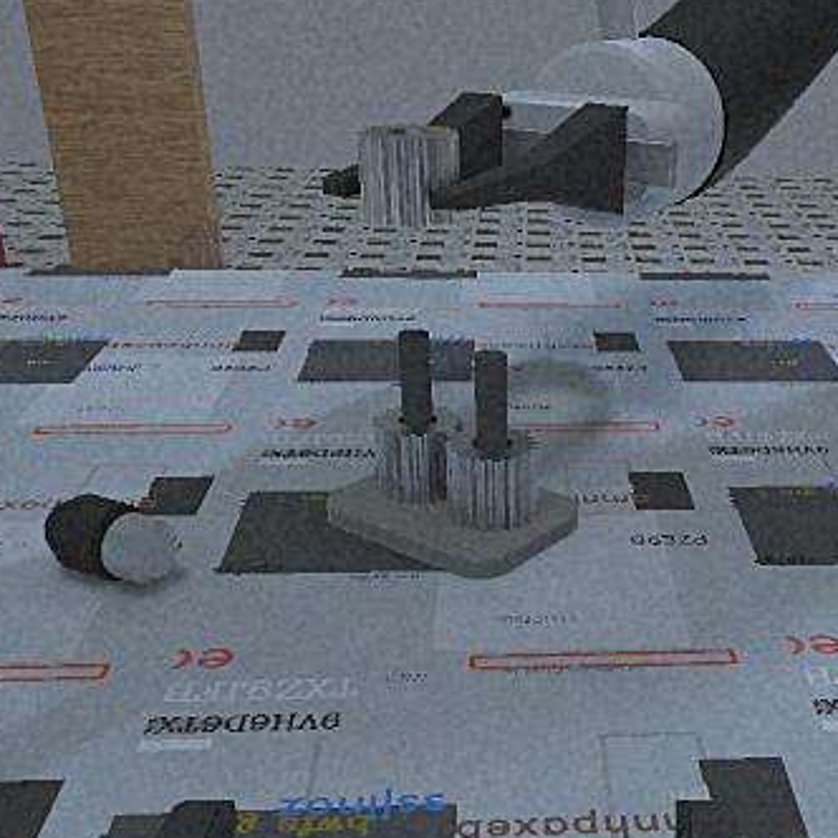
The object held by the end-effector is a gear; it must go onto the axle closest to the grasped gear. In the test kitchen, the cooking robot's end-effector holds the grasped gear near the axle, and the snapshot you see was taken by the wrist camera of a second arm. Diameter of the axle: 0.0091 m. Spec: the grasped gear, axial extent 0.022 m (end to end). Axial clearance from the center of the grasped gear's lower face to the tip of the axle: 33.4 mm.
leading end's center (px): [411, 216]
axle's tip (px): [413, 333]
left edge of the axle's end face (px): [397, 334]
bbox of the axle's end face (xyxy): [397, 329, 429, 338]
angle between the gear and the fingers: 92 deg
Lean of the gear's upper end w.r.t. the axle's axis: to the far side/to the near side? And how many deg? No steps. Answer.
0 deg
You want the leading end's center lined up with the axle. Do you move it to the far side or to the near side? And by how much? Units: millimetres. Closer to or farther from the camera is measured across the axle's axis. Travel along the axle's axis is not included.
Hard to tell from this view: probably between 2.0 mm to the near side and 8.0 mm to the far side. A closer look or another angle would help.
